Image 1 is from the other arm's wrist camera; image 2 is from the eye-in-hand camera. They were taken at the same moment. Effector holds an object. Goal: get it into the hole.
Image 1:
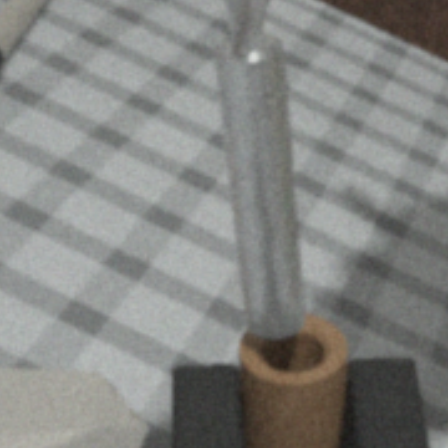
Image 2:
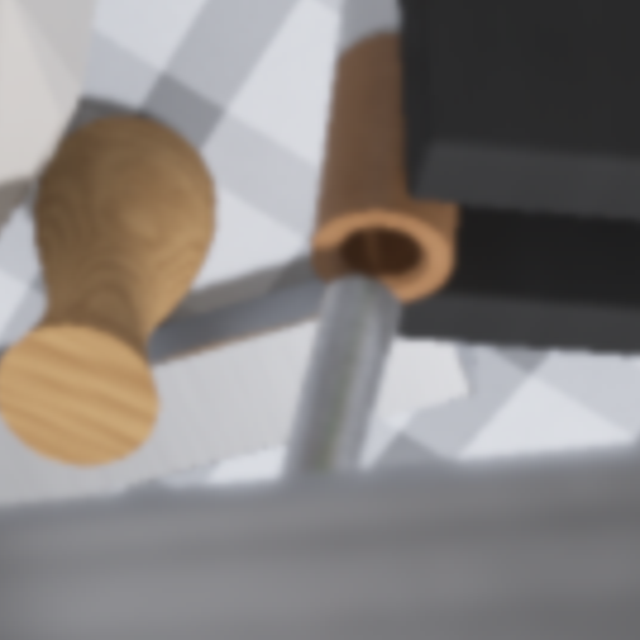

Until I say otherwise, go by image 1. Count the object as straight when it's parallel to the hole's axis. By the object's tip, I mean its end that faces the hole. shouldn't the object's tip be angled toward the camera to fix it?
no
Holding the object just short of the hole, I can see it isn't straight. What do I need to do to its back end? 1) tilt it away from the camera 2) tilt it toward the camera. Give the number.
2
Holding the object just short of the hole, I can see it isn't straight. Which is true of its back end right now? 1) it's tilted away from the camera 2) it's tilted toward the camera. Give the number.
1
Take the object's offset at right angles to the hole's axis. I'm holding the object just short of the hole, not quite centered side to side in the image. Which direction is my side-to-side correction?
Rightward.
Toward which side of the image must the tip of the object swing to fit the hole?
Left
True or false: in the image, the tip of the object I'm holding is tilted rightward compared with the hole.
True
